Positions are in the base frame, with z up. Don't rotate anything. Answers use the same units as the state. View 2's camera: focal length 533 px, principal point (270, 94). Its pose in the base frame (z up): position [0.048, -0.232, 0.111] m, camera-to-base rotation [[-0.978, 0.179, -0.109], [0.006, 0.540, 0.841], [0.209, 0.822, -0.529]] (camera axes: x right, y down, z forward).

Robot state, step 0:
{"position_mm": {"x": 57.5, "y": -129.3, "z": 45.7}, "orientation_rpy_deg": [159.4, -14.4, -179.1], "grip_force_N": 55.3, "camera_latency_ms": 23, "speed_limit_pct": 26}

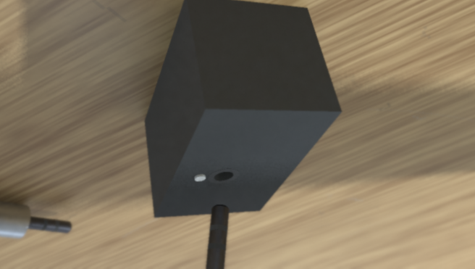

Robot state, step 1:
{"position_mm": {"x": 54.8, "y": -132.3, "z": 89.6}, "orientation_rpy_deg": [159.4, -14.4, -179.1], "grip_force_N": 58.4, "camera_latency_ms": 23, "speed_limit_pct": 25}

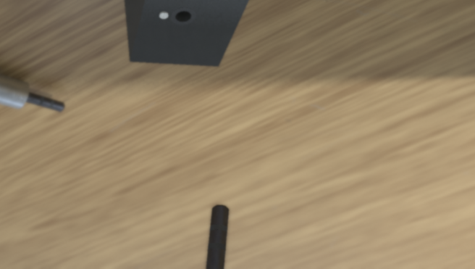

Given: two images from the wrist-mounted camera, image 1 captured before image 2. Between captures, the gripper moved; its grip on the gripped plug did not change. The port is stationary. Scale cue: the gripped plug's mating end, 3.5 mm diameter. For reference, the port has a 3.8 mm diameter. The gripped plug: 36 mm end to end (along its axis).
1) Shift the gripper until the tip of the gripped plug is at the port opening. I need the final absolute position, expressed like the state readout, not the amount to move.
{"x": 55.9, "y": -135.7, "z": 42.3}

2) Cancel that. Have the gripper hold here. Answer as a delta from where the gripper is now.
{"x": 0.0, "y": 0.0, "z": 0.0}

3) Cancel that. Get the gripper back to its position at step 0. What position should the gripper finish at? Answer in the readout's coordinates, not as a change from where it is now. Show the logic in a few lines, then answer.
Now at {"x": 54.8, "y": -132.3, "z": 89.6}
Move by {"x": 2.7, "y": 3.0, "z": -43.9}
x: 54.8 + 2.7 = 57.5
y: -132.3 + 3.0 = -129.3
z: 89.6 - 43.9 = 45.7
Final answer: {"x": 57.5, "y": -129.3, "z": 45.7}
